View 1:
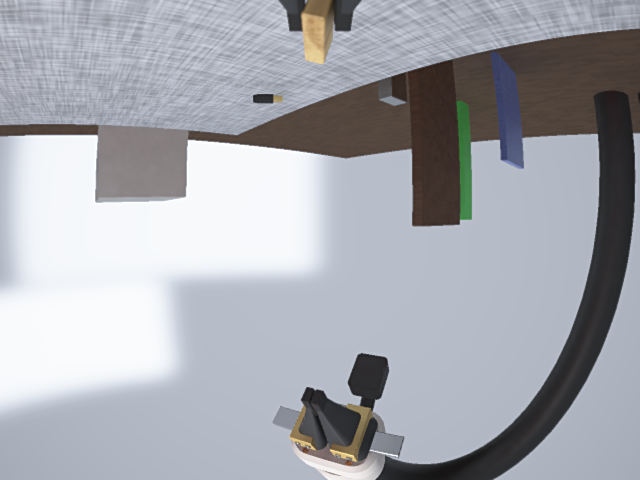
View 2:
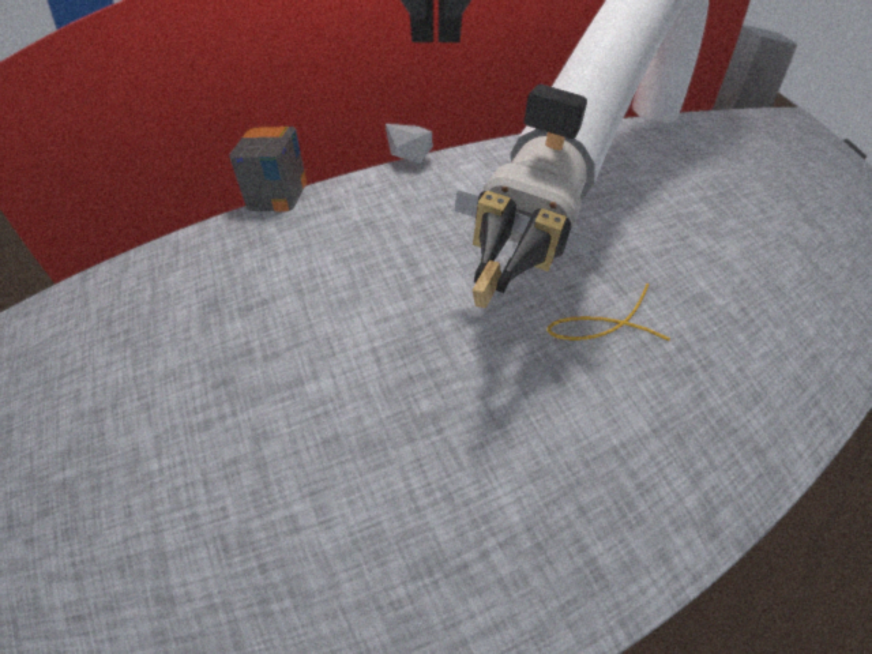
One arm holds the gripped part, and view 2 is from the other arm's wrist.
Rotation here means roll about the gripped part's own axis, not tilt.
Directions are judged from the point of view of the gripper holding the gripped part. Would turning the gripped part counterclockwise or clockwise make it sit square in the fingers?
counterclockwise
